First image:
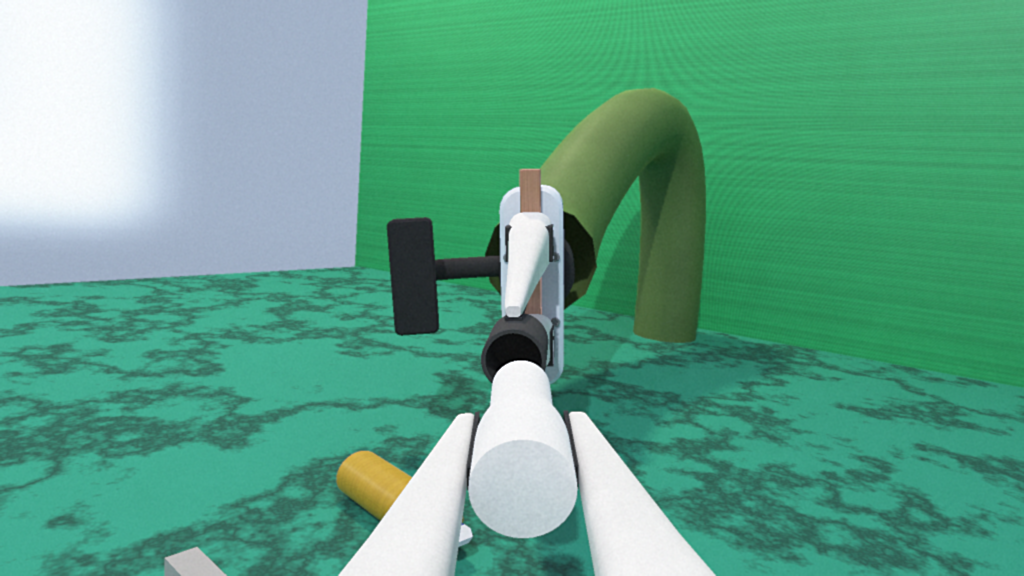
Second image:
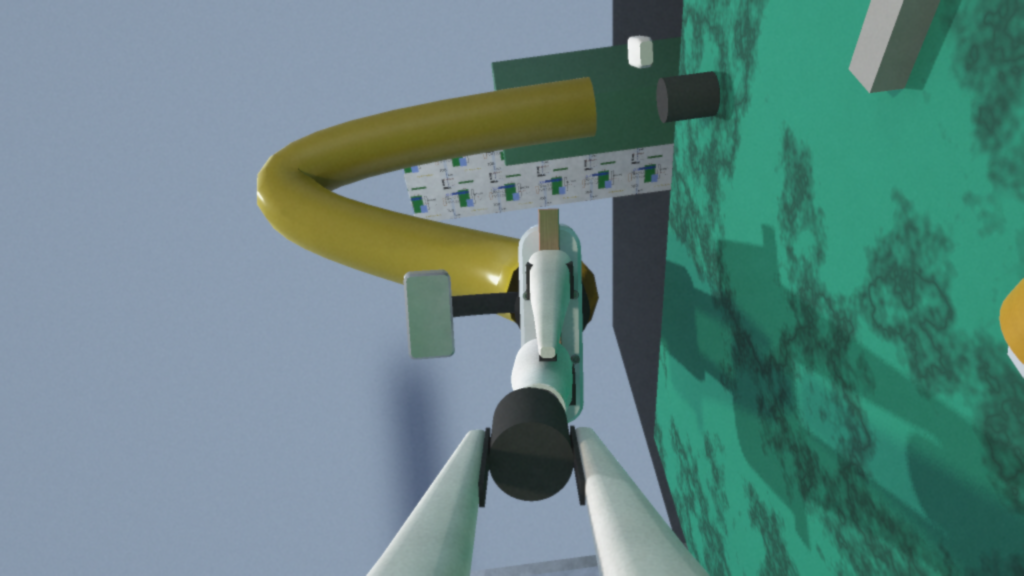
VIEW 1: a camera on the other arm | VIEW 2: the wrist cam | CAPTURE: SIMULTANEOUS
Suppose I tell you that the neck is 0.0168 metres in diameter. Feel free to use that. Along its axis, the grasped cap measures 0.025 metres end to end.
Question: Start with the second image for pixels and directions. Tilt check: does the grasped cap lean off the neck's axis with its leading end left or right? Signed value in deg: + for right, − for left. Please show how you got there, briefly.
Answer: Leading end at [529, 422]
20 mm back along its center line: [530, 453]
If it were straight, that would be at [526, 448]
The difference has a component of 4.7 px right
At about 3.99 px/mm, that's 4.7 / 3.99 = 1.2 mm
Its tail end leans asin(1.2 / 20) = 3° that way, so its leading end points left
Answer: -3
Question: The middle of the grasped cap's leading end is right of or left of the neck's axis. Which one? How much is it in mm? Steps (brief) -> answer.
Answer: Leading end at [529, 422], neck at [539, 409]
Gap along the axis ≈ 17.8 mm
Pushed straight on, it lands at [532, 402]
Its miss has a component of 7.9 px left
Scale that way ≈ 3.24 px/mm
Offset = 7.9 / 3.24 = 2.4 mm
Answer: 2.4 mm left
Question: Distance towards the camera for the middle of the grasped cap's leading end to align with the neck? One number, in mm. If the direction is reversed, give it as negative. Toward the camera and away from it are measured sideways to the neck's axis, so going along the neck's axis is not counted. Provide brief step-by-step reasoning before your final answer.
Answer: The second image: leading end at [529, 422], neck at [539, 409]
The first image: leading end at [513, 360], neck at [521, 388]
Let g be the gap along the axis, d the offset away from the second image's camera, and s the offset to the right in the second image
s ≈ -2.4 mm
In the second image it looks 3.6 mm out along the axis: 0.31 g + 0.95 d + 0.02 s = 3.6
In the first image it looks 8.5 mm out along the axis: 0.37 g + 0.12 d - 0.92 s = 8.5
Solving: g = 17.6 mm, d = -1.9 mm
Answer: -1.9
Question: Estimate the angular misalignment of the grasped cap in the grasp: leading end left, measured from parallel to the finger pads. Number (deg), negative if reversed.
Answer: 0
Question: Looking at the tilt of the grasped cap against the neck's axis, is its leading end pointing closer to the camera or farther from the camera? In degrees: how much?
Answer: 4° closer
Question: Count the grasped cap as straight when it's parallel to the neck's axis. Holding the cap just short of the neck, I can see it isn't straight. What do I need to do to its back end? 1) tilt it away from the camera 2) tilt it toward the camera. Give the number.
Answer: 2
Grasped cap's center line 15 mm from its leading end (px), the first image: [516, 348]
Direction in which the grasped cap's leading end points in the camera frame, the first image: [-0.08, 0.17, -0.98]
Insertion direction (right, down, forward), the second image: [0.07, -0.13, 0.99]
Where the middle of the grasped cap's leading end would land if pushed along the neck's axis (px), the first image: [513, 381]
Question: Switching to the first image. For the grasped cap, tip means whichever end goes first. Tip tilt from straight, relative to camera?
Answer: 3° toward the camera.
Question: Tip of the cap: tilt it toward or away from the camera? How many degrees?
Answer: Away, 3°
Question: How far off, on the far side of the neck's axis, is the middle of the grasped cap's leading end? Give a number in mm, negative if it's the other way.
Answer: -2.1
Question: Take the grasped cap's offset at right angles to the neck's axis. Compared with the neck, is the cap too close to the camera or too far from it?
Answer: Too close
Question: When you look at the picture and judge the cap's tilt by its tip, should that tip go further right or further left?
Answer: The tip should go further right.
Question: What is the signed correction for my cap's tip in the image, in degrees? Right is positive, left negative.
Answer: 4°
